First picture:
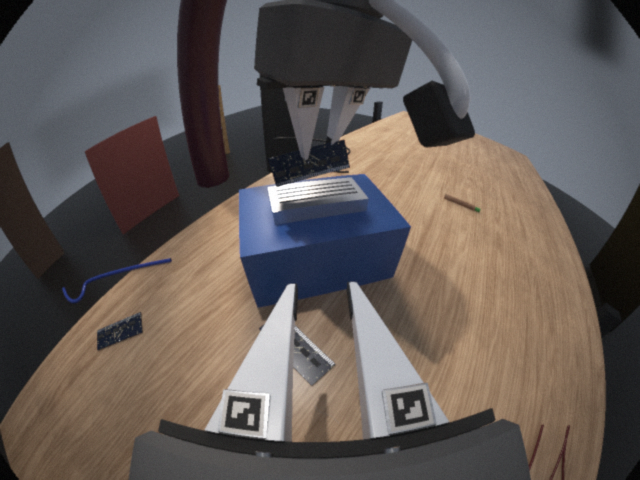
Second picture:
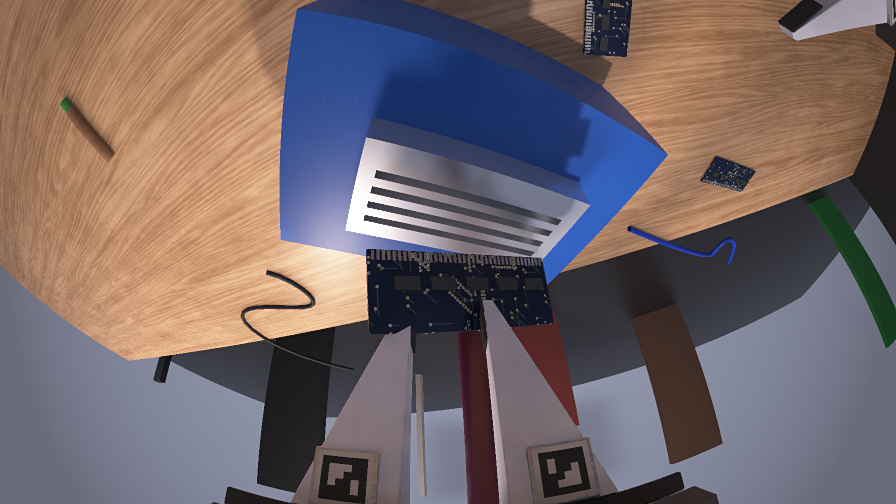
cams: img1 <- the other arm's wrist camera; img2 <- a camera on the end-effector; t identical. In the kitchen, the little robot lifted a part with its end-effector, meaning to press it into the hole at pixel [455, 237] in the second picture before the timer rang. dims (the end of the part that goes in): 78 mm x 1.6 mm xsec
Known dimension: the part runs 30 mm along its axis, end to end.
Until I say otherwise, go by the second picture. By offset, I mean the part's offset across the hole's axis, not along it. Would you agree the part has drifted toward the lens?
Yes
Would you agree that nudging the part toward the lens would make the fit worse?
Yes
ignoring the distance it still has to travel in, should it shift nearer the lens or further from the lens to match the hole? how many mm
further from the lens, 3.5 mm
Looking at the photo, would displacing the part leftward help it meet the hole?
Yes
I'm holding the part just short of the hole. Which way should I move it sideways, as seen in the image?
Left.
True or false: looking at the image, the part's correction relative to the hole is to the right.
False
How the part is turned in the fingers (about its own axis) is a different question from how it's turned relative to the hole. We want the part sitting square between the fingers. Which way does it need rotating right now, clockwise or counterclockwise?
It needs rotating counterclockwise, by 23°.
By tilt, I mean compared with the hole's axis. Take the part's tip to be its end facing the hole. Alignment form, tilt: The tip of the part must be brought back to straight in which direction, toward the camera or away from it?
The tip must be brought back 19° away from the camera.
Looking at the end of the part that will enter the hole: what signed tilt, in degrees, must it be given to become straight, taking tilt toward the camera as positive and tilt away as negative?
-19°
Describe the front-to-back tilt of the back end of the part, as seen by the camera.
Leaning away from the camera
